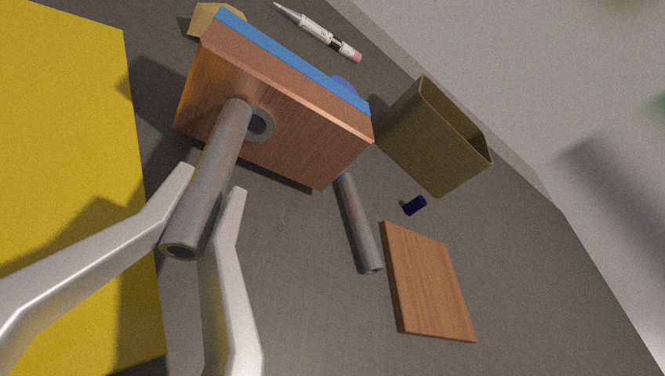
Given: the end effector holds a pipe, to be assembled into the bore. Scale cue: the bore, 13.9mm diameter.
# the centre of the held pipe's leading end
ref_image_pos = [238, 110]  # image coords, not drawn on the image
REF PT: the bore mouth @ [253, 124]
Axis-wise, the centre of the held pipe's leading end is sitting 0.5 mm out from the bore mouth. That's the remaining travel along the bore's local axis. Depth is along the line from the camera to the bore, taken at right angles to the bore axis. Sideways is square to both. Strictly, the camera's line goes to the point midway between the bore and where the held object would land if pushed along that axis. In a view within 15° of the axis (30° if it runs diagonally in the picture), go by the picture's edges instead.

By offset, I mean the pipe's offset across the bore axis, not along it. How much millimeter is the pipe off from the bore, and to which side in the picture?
9 mm to the left

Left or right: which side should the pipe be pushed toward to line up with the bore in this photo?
right

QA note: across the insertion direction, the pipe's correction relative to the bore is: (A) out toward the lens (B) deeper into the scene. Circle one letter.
B

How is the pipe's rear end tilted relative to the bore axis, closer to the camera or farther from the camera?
farther

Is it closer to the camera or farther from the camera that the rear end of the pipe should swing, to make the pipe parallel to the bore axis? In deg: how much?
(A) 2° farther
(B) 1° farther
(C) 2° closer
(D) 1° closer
C

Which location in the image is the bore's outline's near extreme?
[256, 114]

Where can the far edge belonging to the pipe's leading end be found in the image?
[235, 120]

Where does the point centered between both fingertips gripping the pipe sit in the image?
[207, 192]

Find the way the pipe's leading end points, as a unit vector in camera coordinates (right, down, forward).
[0.02, -0.78, 0.63]

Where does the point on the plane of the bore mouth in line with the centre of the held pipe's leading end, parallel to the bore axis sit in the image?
[238, 109]

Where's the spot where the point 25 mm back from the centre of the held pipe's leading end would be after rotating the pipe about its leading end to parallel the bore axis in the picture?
[227, 142]

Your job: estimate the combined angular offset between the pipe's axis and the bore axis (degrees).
3
